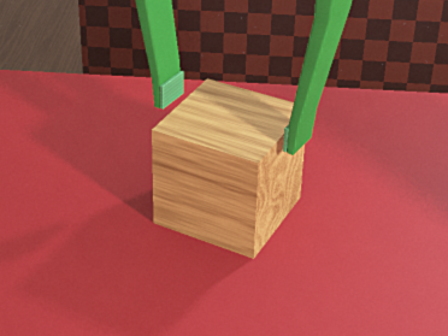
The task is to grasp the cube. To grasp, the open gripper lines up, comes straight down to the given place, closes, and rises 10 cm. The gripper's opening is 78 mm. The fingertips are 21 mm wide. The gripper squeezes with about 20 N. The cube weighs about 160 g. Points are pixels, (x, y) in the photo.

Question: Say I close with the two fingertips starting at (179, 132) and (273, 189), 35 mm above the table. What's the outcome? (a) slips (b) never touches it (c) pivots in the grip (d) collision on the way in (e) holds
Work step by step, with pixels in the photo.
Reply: Way in: a finger hits the cube at (272, 146).
Answer: d
